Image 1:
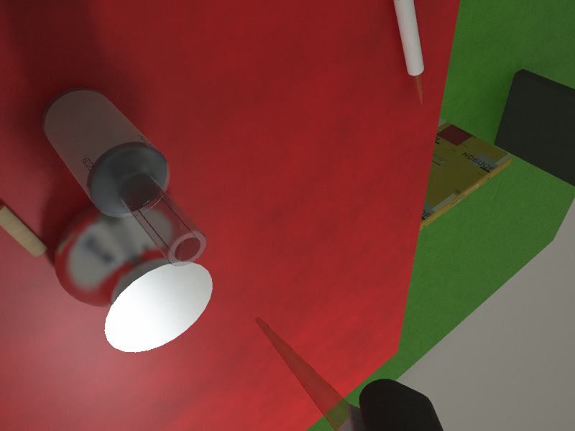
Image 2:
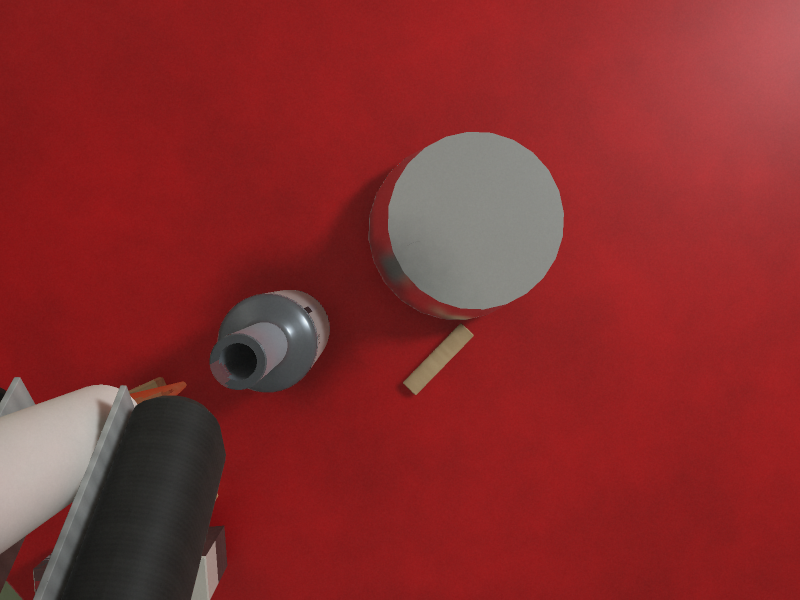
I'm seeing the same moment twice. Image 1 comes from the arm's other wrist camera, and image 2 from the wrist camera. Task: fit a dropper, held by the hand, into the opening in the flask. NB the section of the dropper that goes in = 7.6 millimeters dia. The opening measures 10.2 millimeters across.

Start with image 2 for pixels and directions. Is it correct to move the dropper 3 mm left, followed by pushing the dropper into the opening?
Not yet. That move goes the wrong way. Shift the dropper 3 mm right. Then guide it straight in.
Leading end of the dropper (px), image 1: (257, 318)
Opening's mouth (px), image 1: (187, 249)
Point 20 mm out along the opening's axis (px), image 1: (217, 284)
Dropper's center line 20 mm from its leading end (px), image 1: (299, 367)
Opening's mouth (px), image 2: (237, 361)
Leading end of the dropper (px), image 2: (182, 385)
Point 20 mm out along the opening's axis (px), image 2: (220, 373)
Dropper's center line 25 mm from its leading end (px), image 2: (139, 407)
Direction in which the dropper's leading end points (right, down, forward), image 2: [-0.04, -0.02, 1.00]
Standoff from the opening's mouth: 40 mm
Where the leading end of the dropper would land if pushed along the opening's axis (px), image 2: (227, 359)
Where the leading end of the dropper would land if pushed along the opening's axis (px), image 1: (191, 242)
